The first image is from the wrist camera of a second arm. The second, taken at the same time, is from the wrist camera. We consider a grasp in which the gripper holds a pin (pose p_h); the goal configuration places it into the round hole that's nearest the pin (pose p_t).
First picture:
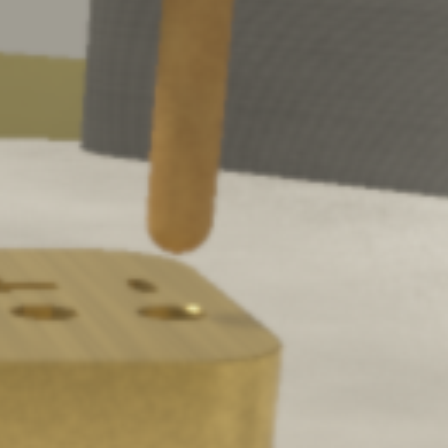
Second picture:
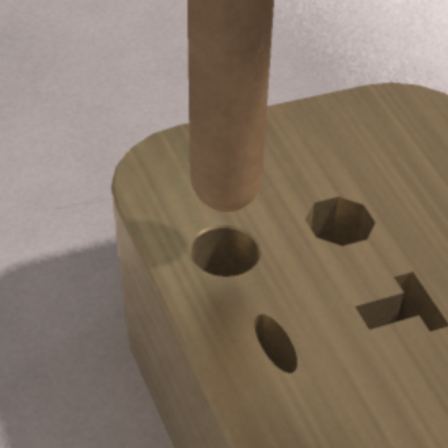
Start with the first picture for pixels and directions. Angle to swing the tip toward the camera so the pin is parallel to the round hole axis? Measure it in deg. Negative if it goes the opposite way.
0
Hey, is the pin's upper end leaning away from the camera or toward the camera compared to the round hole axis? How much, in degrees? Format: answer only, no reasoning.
0 degrees
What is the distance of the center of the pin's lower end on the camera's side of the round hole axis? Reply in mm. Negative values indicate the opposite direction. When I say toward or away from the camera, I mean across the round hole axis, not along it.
0.1
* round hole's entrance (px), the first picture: (171, 312)
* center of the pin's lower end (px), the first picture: (176, 253)
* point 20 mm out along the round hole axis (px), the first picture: (186, 139)
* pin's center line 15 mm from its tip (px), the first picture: (187, 121)
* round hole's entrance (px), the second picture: (225, 250)
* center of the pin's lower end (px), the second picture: (225, 202)
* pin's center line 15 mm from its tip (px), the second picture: (228, 78)
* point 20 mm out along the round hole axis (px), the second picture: (228, 97)
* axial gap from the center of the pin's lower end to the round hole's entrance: 7.0 mm
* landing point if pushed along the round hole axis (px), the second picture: (224, 249)
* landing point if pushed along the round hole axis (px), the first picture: (171, 312)
